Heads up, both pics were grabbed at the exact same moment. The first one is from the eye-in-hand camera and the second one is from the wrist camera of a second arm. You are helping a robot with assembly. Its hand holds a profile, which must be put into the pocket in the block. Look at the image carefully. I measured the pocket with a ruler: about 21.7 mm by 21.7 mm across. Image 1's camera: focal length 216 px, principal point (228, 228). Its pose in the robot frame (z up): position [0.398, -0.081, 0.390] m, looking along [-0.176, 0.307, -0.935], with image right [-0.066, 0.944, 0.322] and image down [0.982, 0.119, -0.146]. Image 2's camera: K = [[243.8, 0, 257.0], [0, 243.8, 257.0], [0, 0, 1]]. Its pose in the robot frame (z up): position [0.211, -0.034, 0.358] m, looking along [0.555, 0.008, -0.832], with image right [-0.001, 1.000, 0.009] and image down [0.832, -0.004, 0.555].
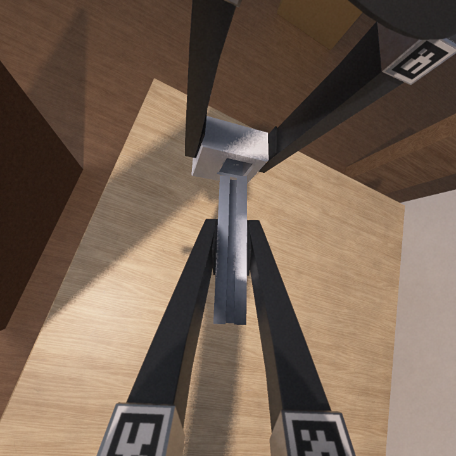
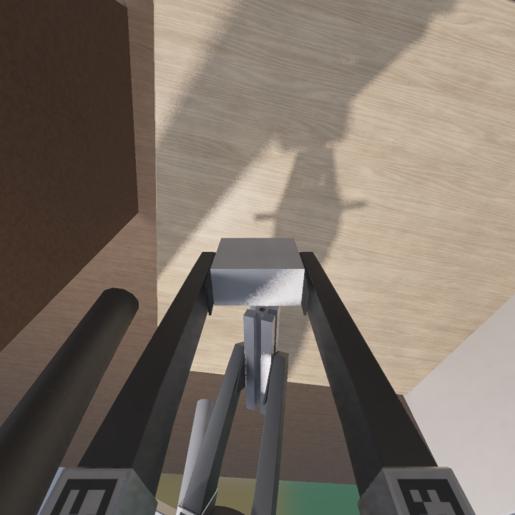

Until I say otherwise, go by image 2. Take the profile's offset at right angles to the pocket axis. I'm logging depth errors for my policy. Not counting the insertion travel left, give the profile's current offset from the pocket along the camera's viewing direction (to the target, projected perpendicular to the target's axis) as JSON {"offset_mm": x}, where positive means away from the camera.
{"offset_mm": -4.6}
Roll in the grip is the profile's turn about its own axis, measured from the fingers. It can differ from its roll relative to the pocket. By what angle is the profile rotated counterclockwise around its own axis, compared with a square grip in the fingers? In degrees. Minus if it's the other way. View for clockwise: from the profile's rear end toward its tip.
0
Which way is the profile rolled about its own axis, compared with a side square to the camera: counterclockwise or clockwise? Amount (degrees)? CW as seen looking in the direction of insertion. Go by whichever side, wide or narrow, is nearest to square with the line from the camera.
18° counterclockwise
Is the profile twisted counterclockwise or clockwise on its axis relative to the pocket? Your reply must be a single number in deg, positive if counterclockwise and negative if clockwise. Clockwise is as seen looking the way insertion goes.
19
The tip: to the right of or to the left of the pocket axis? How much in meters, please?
0.0029 m left
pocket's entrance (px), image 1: (235, 169)
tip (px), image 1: (233, 182)
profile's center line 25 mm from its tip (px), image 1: (232, 212)
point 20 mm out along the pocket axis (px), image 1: (234, 191)
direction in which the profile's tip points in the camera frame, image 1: [0.03, -0.96, 0.28]
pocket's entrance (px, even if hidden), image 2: (266, 287)
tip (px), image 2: (262, 309)
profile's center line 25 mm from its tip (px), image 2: (262, 336)
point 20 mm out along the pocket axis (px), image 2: (266, 311)
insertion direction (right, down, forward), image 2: [0.00, -0.89, -0.46]
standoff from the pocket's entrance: 0.0148 m
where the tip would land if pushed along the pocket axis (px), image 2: (262, 291)
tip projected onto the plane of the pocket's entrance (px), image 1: (233, 165)
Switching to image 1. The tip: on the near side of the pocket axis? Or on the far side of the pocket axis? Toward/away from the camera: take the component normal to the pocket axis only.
near side
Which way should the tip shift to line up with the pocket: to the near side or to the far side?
far side
